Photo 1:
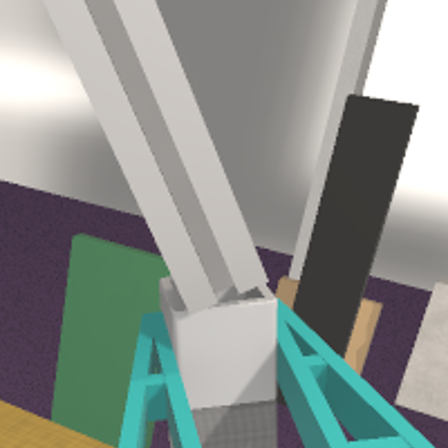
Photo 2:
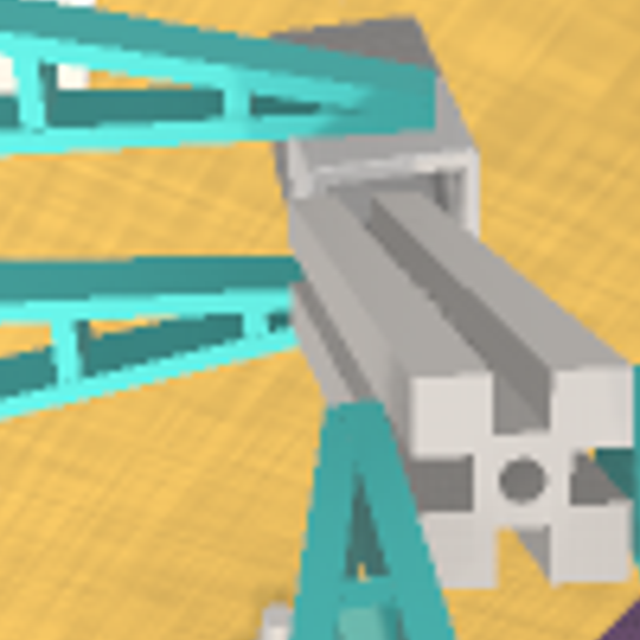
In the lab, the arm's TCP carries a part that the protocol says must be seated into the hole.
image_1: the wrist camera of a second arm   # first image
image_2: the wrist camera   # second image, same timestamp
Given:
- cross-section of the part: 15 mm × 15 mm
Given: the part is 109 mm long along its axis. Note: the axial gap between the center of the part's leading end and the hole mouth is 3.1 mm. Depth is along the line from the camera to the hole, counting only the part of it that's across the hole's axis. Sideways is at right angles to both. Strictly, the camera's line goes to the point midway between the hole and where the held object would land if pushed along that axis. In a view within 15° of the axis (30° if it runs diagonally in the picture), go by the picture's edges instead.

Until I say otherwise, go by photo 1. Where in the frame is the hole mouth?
[214, 288]
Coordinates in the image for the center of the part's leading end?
[222, 282]
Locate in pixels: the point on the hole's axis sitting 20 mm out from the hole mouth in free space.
[211, 186]
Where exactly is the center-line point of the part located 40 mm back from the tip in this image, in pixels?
[135, 81]
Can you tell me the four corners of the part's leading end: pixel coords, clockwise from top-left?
[181, 283], [253, 251], [268, 281], [190, 315]
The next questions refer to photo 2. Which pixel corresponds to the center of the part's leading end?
[354, 260]
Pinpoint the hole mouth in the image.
[397, 238]
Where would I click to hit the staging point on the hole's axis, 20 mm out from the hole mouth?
[428, 322]
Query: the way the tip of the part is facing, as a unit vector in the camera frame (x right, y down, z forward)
[-0.01, -0.30, 0.95]
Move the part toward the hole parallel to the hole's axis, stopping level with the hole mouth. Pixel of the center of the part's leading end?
[350, 247]
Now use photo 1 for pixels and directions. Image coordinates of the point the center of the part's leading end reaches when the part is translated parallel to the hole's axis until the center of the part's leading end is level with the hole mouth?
[223, 297]
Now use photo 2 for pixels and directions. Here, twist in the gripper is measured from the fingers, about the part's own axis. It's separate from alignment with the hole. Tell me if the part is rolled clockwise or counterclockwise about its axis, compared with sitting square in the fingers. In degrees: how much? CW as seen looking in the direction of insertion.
clockwise, 4°
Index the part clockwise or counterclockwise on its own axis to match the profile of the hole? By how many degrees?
counterclockwise, 4°
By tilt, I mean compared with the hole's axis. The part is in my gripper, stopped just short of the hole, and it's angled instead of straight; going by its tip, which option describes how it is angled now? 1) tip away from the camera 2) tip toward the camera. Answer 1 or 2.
1
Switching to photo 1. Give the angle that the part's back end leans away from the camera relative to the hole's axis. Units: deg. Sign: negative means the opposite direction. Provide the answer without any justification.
-5
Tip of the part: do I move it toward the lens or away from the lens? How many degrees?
Toward the lens, 5°
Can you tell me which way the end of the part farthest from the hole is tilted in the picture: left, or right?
Left
